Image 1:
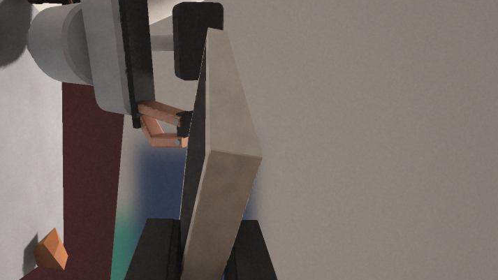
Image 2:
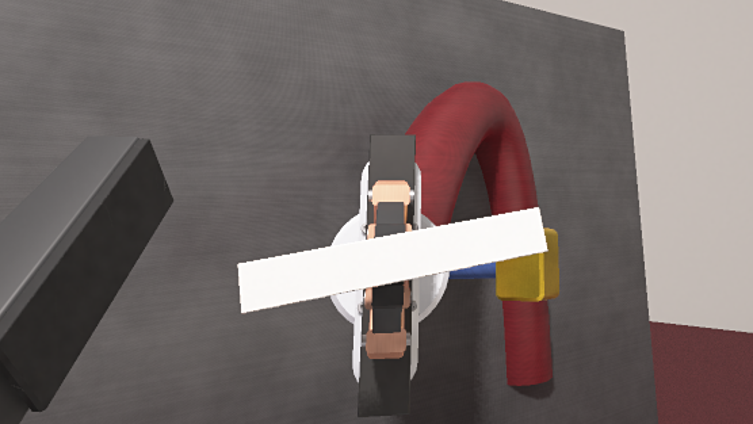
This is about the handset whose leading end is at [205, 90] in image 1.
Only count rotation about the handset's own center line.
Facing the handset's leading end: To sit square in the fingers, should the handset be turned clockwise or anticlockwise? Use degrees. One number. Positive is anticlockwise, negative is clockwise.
-10
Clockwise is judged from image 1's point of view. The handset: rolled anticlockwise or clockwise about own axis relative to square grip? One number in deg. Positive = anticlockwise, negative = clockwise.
-10
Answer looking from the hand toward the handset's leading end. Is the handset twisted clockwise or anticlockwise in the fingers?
Clockwise
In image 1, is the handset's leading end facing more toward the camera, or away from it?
Away
